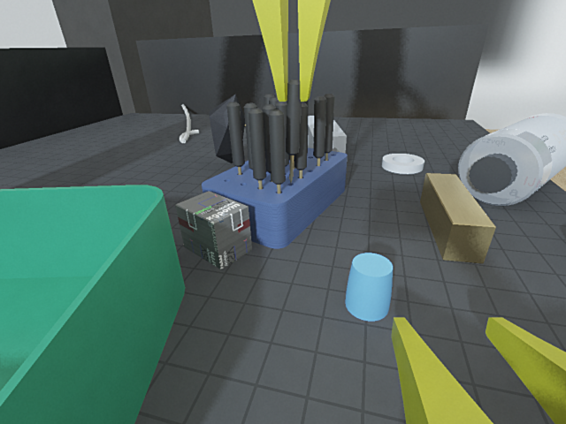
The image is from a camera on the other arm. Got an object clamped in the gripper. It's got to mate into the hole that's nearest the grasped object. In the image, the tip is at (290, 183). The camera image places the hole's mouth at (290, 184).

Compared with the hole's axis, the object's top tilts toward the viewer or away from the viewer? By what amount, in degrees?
toward, 2 degrees
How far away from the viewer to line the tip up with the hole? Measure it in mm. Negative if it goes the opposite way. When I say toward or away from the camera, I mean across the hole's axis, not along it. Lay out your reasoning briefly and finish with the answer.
Tip at (290, 183), hole at (290, 184)
Gap along the axis ≈ 0.2 mm
Pushed straight in, it lands at (290, 183)
Its miss has a component of 0.8 px away from the viewer
Scale that way ≈ 0.54 px/mm
Offset = 0.8 / 0.54 = 1.5 mm
=> -1.5
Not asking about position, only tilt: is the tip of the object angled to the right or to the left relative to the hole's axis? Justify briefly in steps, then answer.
Tip at (290, 183)
50 mm back along its center line: (293, 111)
If it were straight, that would be at (289, 111)
The difference has a component of 4.3 px to the right
At about 1.56 px/mm, that's 4.3 / 1.56 = 2.8 mm
Its top leans asin(2.8 / 50) = 3° that way, so its tip points to the left
=> left
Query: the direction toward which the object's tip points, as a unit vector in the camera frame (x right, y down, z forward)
[-0.02, 0.86, 0.50]
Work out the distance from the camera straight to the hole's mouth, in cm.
22.3 cm
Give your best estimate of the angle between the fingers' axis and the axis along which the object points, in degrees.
6 degrees
